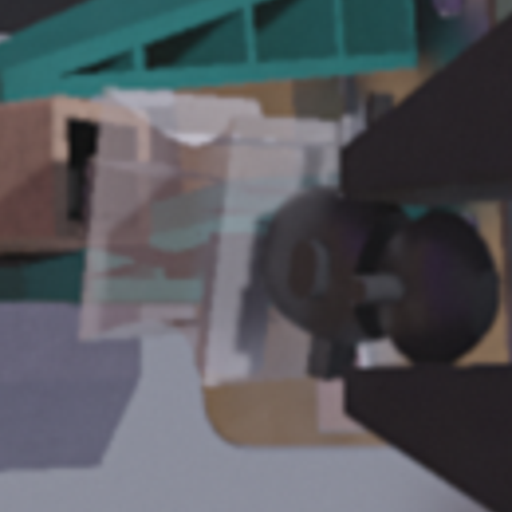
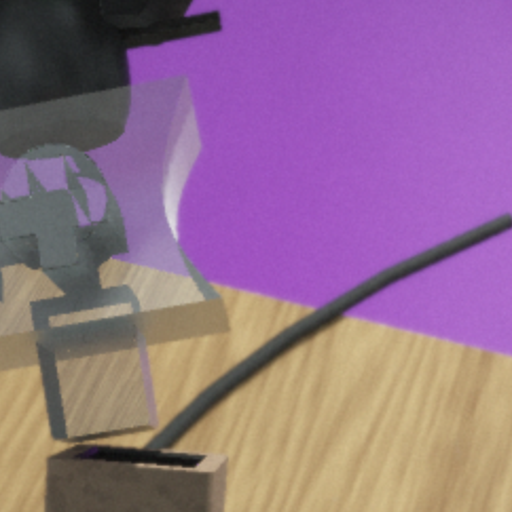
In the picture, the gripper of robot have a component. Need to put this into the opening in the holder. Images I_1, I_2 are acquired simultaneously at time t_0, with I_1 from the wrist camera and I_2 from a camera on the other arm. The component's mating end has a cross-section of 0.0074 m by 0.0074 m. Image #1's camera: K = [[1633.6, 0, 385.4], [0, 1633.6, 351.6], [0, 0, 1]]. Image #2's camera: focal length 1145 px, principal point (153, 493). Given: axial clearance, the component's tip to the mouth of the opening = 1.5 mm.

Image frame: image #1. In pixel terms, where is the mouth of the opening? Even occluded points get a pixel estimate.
(103, 172)
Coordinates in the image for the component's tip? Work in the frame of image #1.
(116, 202)
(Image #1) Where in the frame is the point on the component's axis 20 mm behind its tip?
(272, 244)
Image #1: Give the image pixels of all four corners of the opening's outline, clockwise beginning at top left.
(68, 119), (135, 129), (136, 222), (70, 216)
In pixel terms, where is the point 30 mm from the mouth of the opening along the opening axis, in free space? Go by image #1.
(383, 143)
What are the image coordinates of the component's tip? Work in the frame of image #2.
(107, 434)
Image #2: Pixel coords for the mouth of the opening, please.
(142, 456)
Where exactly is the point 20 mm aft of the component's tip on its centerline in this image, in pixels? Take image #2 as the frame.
(66, 178)
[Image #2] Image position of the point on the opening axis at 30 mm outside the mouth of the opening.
(168, 47)
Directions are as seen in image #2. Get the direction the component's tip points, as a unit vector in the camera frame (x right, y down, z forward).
[0.16, 0.99, -0.01]
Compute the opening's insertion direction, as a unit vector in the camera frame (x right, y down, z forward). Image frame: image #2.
[-0.06, 0.99, 0.15]
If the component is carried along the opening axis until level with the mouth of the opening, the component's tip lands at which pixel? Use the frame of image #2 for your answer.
(106, 453)
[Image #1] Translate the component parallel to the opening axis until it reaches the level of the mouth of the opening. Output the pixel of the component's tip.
(104, 203)
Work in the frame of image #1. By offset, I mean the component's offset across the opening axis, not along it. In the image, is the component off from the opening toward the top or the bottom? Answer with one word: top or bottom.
bottom
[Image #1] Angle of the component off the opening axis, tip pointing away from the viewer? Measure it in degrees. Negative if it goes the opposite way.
9
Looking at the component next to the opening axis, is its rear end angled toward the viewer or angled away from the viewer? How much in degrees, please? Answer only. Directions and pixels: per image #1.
9 degrees toward
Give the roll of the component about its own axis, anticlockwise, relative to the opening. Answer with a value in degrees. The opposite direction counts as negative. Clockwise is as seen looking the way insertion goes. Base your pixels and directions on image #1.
4
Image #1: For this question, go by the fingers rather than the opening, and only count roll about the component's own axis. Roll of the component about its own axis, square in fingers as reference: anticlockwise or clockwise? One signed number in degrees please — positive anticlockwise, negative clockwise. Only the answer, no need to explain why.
3
